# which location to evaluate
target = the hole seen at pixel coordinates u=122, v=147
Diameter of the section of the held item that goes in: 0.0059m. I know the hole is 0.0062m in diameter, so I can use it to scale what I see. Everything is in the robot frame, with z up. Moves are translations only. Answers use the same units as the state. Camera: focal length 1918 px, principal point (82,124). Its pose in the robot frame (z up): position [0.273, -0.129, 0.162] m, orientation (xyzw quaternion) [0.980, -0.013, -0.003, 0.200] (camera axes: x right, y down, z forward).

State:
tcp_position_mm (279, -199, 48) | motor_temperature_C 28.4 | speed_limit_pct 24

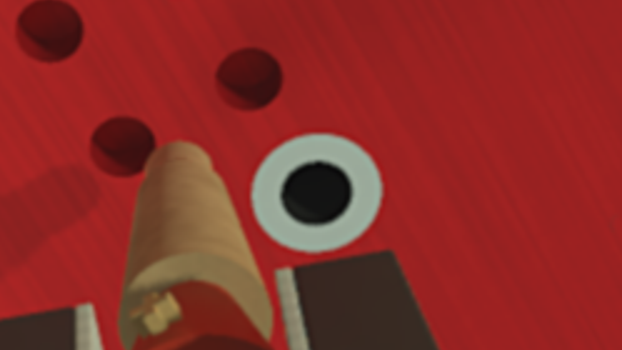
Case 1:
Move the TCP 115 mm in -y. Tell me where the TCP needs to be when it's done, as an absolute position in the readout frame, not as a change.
(279, -314, 48)
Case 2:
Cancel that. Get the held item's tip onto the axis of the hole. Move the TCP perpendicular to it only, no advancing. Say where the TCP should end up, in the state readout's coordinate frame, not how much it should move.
(274, -200, 48)
